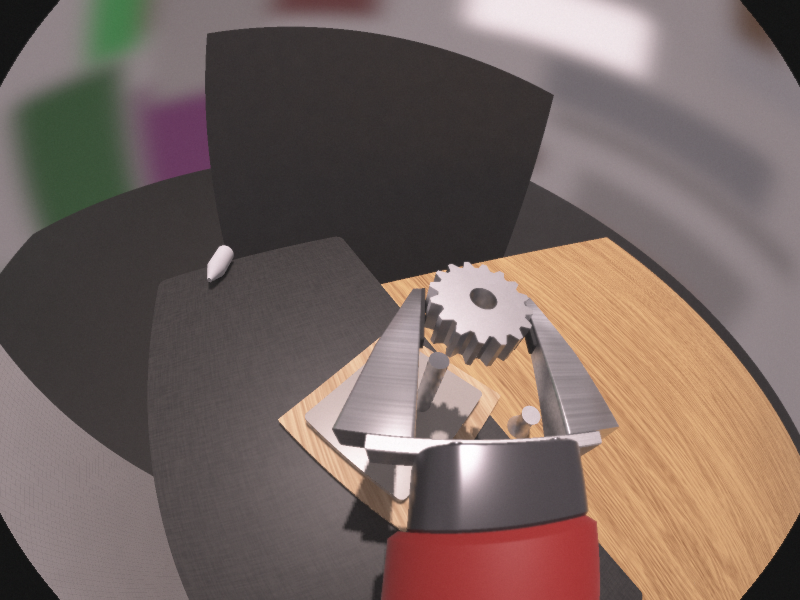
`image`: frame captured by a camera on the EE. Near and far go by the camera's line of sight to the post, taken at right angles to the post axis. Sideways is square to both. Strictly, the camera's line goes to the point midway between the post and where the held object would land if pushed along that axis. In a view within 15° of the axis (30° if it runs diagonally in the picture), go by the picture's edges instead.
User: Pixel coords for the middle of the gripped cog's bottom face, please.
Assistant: (472, 322)
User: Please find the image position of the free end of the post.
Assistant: (439, 360)
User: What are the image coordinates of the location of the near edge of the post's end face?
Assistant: (435, 368)
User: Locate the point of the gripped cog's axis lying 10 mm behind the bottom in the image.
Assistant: (478, 310)
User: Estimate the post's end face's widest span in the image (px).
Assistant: 21
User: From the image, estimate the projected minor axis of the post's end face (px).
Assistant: 16
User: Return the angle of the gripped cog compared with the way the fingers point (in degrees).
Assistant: 87.1
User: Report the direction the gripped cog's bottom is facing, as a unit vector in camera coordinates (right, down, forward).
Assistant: [-0.12, 0.68, 0.72]
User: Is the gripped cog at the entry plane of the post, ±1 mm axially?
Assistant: no
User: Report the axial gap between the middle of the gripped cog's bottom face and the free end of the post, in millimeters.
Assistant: 38.2
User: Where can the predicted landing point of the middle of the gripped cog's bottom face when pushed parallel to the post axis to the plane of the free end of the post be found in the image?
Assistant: (453, 364)
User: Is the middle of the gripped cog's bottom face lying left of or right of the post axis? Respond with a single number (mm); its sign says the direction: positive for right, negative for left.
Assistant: 9.4
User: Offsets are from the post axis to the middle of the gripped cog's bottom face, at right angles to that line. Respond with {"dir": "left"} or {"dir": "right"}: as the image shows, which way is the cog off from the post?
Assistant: {"dir": "right"}
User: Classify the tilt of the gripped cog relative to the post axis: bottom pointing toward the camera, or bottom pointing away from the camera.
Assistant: away
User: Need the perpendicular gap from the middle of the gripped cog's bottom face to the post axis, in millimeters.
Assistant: 9.5
